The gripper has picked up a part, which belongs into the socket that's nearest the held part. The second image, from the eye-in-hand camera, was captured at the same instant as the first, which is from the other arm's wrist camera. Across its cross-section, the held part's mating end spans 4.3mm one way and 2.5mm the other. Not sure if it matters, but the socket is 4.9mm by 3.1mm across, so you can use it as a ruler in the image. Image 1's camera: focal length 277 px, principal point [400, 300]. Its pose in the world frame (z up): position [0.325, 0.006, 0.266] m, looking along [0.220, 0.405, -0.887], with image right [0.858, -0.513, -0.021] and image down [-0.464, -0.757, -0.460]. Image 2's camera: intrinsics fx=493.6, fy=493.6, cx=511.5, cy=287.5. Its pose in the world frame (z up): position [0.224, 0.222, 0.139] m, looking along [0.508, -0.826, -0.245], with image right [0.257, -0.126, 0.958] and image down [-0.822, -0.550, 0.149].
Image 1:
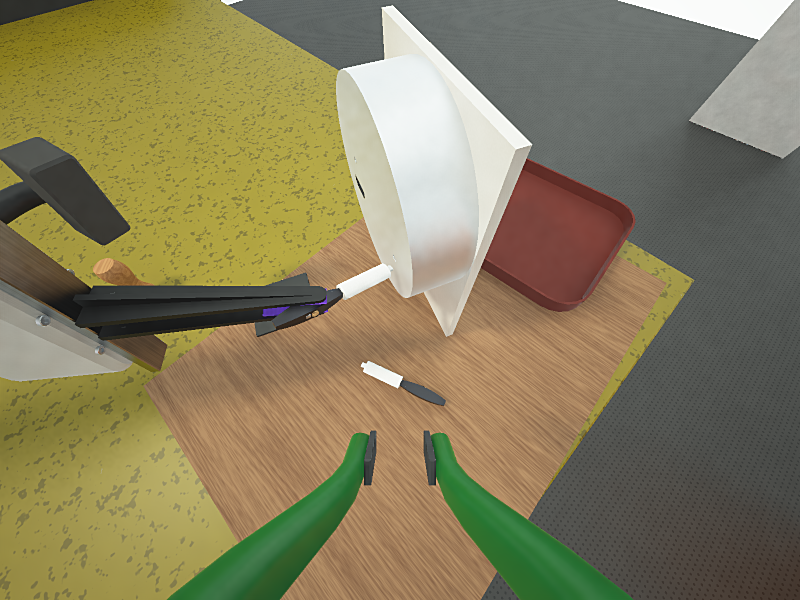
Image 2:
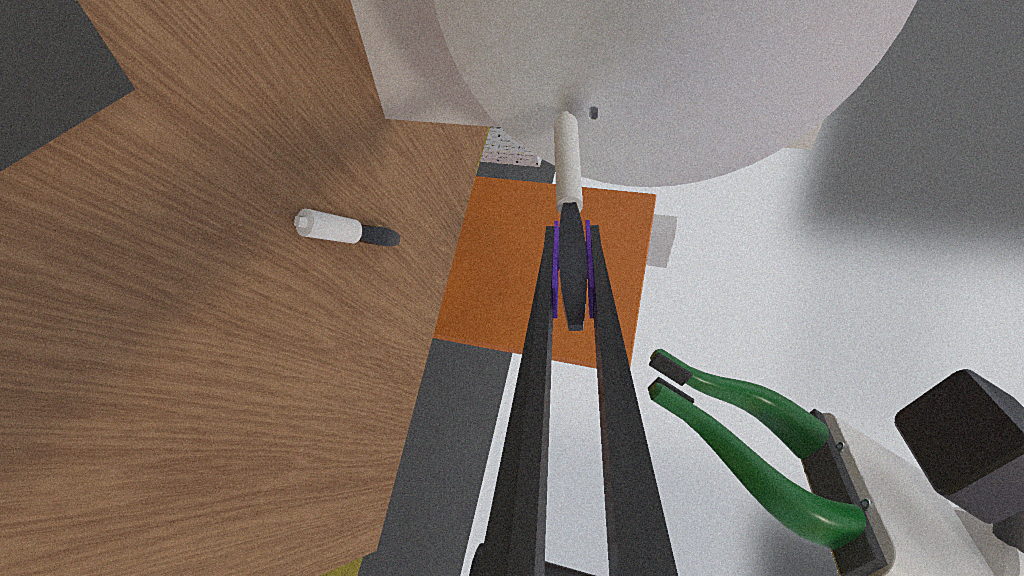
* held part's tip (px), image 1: [391, 267]
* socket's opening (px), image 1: [394, 258]
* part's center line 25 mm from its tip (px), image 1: [361, 282]
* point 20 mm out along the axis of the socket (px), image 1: [366, 267]
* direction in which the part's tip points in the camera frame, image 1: [0.77, -0.44, 0.47]
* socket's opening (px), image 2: [593, 113]
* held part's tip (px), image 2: [565, 115]
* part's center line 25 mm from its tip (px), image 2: [567, 169]
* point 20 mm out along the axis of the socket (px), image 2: [583, 142]
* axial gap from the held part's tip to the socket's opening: 3 mm
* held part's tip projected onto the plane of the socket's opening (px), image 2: [566, 111]
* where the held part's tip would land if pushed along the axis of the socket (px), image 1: [394, 266]
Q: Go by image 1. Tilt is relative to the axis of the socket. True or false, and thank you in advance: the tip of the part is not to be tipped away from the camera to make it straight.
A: True
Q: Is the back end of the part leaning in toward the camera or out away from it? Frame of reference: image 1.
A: toward
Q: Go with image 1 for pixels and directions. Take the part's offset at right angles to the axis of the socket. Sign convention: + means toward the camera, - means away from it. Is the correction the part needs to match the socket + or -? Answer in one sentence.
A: The correction is +.
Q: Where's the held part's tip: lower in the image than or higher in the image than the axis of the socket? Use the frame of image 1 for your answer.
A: lower
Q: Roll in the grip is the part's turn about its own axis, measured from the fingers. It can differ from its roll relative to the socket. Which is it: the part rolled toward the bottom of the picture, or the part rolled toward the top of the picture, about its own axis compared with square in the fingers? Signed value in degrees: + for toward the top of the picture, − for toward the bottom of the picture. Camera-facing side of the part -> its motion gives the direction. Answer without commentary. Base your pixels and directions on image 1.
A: -0.1
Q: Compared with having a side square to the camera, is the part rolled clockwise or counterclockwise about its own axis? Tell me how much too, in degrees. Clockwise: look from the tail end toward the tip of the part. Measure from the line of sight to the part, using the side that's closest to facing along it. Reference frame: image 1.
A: Hard to tell from this view: probably between 8.0° clockwise and 67.0° counterclockwise. I'd look again from closer, or from another side.
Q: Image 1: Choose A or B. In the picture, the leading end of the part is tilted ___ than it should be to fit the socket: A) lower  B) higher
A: B
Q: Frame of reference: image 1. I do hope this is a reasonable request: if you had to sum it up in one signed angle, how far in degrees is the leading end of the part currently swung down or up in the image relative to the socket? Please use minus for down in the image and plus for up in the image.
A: +5.9°
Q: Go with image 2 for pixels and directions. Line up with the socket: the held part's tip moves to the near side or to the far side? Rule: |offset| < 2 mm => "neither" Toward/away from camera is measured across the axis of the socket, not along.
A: near side
